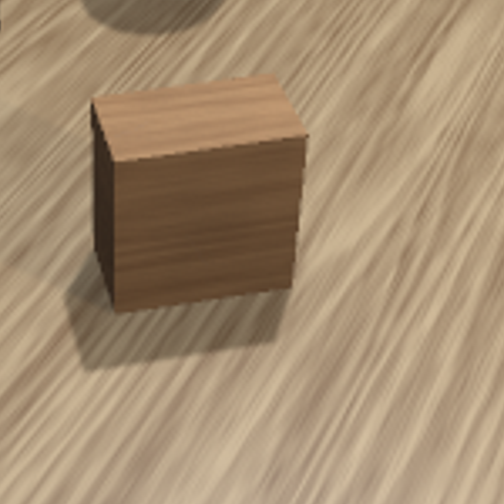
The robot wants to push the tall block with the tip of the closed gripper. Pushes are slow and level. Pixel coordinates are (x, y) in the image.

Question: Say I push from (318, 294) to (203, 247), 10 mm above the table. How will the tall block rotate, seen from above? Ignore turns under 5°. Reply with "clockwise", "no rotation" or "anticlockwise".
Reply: anticlockwise
